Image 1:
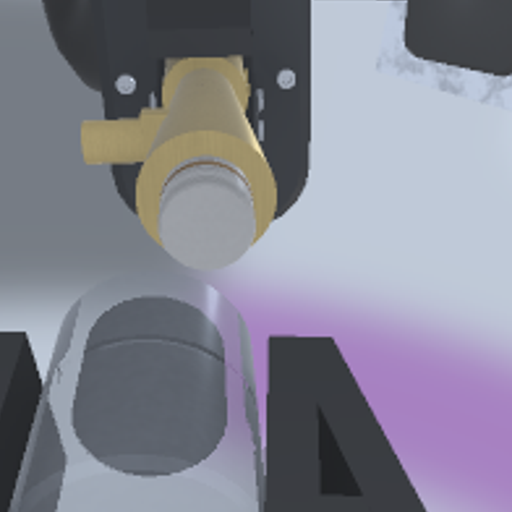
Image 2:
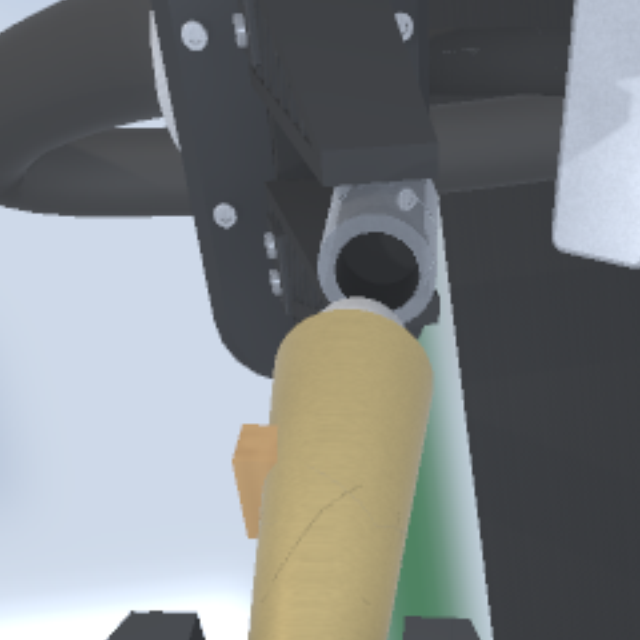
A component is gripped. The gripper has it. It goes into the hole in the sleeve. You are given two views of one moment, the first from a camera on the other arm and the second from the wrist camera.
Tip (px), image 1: (207,229)
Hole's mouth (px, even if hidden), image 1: (155,355)
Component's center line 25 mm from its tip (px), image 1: (205,154)
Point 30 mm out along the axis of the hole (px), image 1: (167,216)
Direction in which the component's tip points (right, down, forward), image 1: [0.08, 0.50, -0.86]
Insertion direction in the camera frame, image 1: [0.08, 0.50, -0.86]
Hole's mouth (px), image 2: (377,273)
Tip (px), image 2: (360,340)
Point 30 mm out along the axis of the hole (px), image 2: (362,390)
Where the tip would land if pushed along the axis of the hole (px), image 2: (374,241)
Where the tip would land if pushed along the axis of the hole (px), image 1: (209,354)
